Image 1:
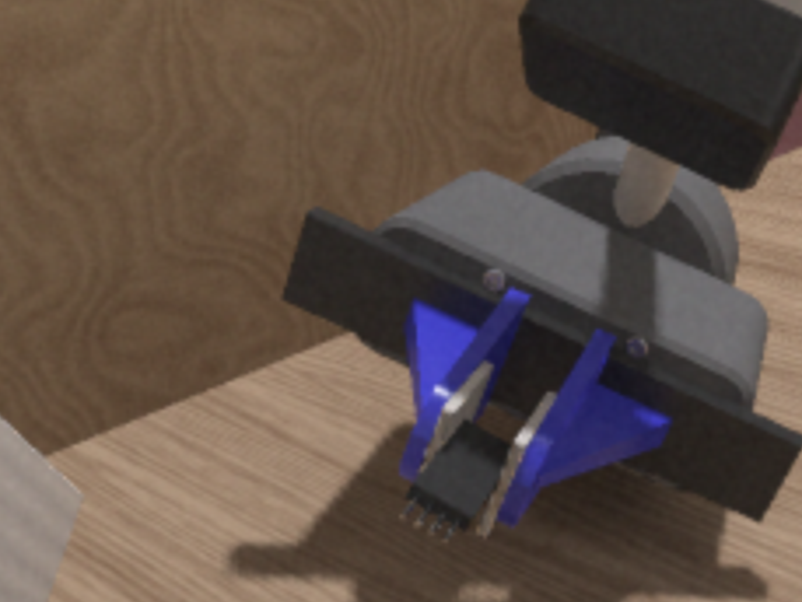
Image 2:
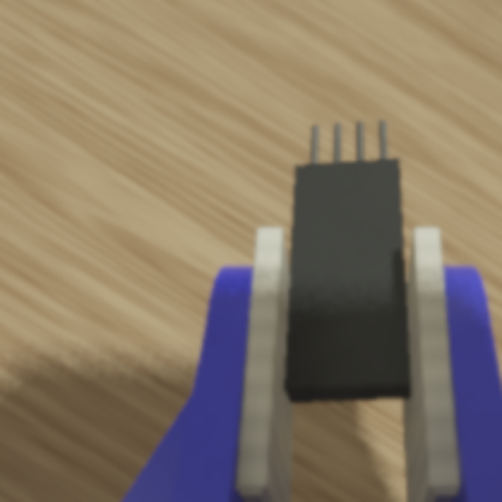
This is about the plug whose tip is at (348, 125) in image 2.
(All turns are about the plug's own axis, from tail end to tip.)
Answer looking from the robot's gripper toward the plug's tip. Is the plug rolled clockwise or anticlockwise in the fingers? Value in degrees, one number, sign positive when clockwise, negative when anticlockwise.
-6
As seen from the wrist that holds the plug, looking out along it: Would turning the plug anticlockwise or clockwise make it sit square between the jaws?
clockwise
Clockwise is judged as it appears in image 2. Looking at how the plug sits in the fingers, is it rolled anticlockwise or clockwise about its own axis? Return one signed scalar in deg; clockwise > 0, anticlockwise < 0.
-6
